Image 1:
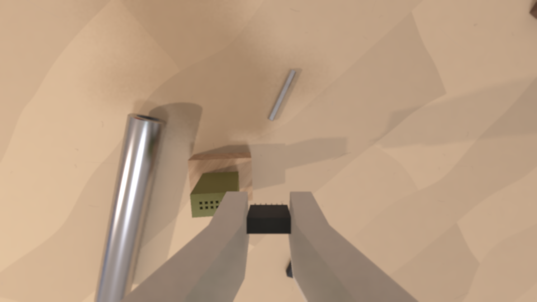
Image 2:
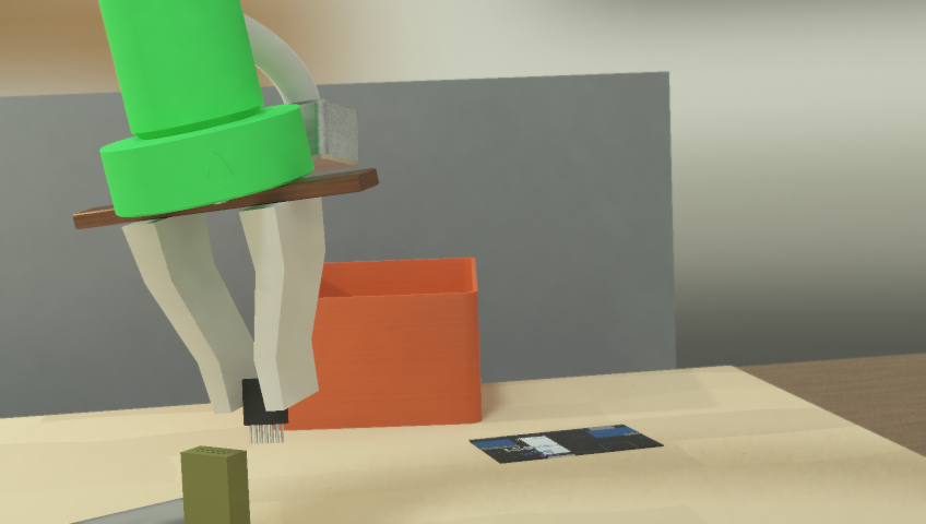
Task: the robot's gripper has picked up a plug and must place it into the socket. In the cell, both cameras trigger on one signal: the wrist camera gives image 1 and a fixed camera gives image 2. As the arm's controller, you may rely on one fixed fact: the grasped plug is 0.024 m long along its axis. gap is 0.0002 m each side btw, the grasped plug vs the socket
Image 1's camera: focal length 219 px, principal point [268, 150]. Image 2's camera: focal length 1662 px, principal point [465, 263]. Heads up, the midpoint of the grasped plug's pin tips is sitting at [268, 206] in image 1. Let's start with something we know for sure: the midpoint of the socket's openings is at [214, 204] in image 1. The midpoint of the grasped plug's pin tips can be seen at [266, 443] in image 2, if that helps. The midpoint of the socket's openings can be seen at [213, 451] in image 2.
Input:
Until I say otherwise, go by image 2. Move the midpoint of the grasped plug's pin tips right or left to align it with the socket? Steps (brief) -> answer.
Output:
Tip at [266, 443], socket at [213, 451]
Gap along the axis ≈ 5.3 mm
Pushed straight in, it lands at [267, 457]
Its miss has a component of 53.7 px right
Scale that way ≈ 2.73 px/mm
Offset = 53.7 / 2.73 = 19.7 mm
Answer: Left

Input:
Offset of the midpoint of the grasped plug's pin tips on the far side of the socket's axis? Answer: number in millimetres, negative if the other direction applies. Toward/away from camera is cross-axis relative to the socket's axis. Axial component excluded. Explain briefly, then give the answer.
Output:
Image 2: tip at [266, 443], socket at [213, 451]
Image 1: tip at [268, 206], socket at [214, 204]
Let g be the gap along the axis, d the offset away from image 2's camera, and s the offset to the right in image 2
s ≈ 19.7 mm
In image 2 it looks 1.6 mm out along the axis: 0.98 g + 0.22 d = 1.6
In image 1 it looks 24.4 mm across the axis (right is positive): -0.84 d + 0.54 s = 24.4
Solving: g = 5.3 mm, d = -16.4 mm
Answer: -16.4

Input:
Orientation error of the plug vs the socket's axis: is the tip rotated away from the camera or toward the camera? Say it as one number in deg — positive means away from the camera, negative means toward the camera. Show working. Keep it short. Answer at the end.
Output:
Tip at [266, 443]
10 mm back along its center line: [265, 415]
If it were straight, that would be at [265, 416]
The difference has a component of 1.1 px away from the camera
At about 0.54 px/mm, that's 1.1 / 0.54 = 2.0 mm
Its rear end leans asin(2.0 / 10) = 12° that way, so its tip points toward the camera
Answer: -12
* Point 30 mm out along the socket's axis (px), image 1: [203, 242]
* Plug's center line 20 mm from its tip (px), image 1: [268, 222]
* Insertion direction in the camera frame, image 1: [-0.11, -0.20, 0.97]
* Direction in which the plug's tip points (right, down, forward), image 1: [0.00, -0.04, 1.00]
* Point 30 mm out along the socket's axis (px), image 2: [209, 372]
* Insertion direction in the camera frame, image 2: [0.04, 0.99, 0.11]
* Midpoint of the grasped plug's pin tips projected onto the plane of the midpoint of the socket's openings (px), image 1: [267, 201]
